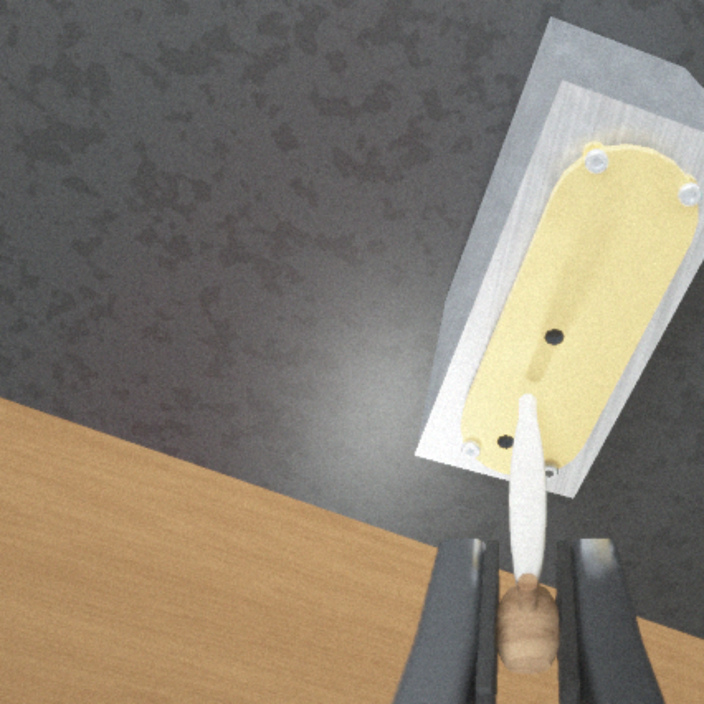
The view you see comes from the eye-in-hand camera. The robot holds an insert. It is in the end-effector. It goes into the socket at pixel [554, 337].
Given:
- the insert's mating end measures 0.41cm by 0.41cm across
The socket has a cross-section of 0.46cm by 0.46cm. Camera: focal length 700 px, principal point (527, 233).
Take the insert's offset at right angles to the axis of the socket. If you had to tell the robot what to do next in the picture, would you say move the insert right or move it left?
I'd say move it right.
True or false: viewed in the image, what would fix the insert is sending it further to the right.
True
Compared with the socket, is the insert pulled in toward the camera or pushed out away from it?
Pushed out
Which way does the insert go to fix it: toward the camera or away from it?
Toward the camera, 15 mm.
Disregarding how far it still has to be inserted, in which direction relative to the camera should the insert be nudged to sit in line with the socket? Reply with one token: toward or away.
toward
